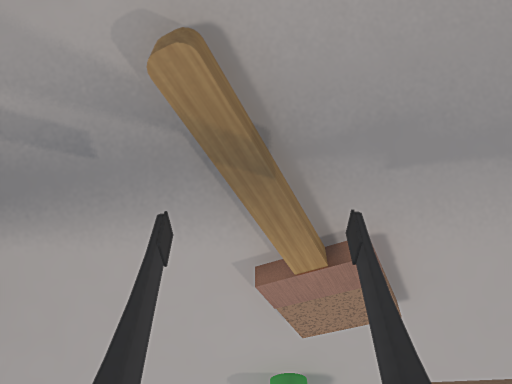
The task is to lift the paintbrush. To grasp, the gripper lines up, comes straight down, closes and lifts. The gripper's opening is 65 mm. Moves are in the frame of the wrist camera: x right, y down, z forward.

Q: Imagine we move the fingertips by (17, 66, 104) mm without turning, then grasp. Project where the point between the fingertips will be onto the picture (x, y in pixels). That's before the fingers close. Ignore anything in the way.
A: (284, 311)

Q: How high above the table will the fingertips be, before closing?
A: 2 mm

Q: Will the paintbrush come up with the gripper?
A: No

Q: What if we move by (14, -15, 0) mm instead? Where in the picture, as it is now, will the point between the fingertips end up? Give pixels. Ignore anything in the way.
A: (296, 182)
